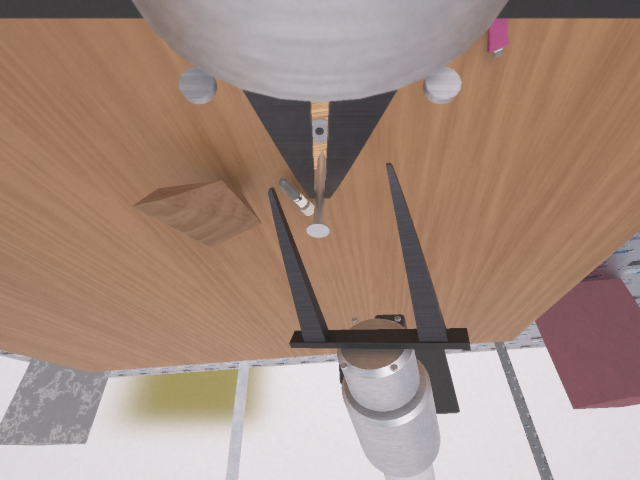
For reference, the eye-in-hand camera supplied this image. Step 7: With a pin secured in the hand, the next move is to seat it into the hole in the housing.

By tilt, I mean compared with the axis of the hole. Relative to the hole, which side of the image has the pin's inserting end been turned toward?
Right

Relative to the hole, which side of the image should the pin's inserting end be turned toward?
Left

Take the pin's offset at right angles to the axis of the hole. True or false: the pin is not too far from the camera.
True

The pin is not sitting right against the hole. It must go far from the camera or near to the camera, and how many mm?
Far from the camera, by 2 mm.

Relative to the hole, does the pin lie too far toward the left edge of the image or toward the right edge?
It lies too far toward the right edge.
